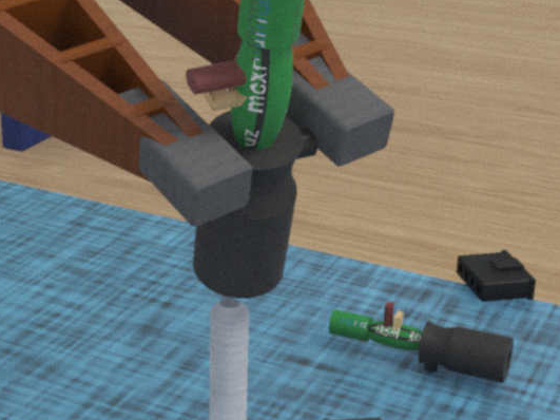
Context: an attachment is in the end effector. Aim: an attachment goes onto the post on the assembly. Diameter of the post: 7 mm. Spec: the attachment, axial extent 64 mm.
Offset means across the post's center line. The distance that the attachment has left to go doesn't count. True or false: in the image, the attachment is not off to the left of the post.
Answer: True
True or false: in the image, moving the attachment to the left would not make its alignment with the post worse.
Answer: True
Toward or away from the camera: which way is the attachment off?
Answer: Away from the camera
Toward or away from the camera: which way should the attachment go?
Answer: Toward the camera
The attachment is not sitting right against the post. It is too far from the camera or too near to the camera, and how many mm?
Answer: Too far from the camera, by 1 mm.
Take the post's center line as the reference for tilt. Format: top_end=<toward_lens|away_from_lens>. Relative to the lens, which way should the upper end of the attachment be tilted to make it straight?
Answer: top_end=away_from_lens
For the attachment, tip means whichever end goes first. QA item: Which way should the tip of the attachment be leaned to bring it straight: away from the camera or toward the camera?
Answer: The tip should be leaned 19° toward the camera.
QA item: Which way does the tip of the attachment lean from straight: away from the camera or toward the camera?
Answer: The tip leans 19° away from the camera.
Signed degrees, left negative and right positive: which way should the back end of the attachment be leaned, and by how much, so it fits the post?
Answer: -4°
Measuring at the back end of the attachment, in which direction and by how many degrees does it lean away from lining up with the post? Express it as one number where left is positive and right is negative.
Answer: -4°
